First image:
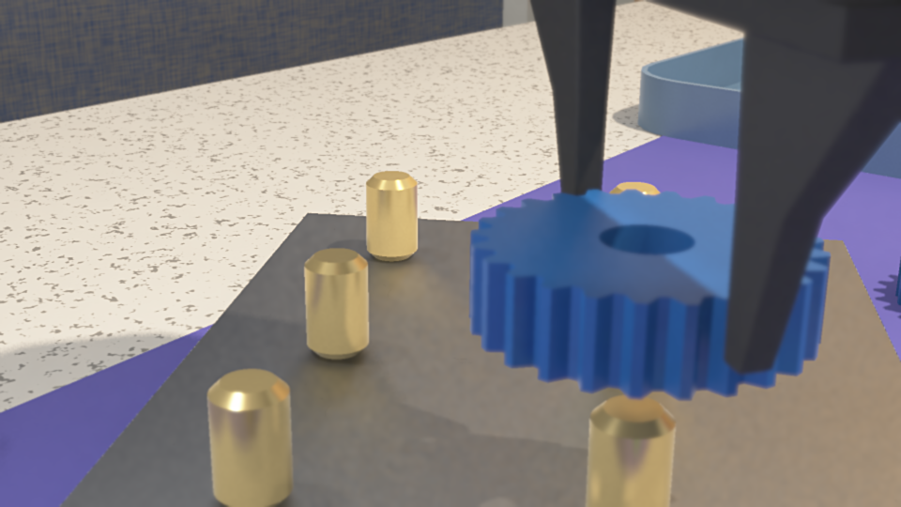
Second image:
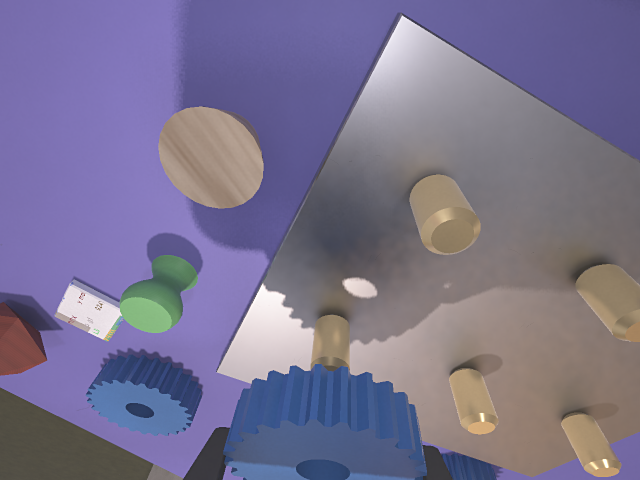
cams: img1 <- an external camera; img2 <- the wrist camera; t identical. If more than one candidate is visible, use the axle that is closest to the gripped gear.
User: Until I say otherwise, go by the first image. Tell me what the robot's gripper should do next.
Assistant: It's lined up and straight, so guide it straight on.

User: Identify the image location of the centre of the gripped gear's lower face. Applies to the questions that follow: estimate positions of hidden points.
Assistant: (641, 324)

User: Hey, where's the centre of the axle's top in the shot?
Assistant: (633, 408)

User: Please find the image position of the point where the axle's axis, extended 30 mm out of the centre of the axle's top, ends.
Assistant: (644, 230)

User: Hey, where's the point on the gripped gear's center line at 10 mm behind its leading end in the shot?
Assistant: (645, 263)

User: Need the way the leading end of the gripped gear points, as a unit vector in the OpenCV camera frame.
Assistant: [-0.01, 0.94, 0.33]

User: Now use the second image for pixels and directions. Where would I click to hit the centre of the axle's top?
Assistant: (329, 374)

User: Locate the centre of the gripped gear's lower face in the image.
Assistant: (326, 418)

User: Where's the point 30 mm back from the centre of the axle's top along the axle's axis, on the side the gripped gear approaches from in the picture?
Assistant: (323, 477)

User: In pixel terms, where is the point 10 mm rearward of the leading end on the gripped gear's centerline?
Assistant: (323, 455)

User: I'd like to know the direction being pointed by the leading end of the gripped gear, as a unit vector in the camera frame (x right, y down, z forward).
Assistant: [0.08, -0.57, 0.82]

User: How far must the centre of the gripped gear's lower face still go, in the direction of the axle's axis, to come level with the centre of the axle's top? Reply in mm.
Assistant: 14.7 mm

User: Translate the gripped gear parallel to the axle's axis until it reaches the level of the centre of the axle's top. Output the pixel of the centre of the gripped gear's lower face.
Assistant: (328, 374)

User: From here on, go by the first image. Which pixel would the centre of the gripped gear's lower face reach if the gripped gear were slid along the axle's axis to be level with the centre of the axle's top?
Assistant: (636, 408)

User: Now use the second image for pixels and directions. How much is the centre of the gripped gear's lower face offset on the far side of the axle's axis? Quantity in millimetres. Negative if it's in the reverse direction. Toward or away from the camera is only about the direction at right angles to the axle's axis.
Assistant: 0.3

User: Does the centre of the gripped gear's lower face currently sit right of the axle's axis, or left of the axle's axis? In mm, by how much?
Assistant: left, 0.3 mm
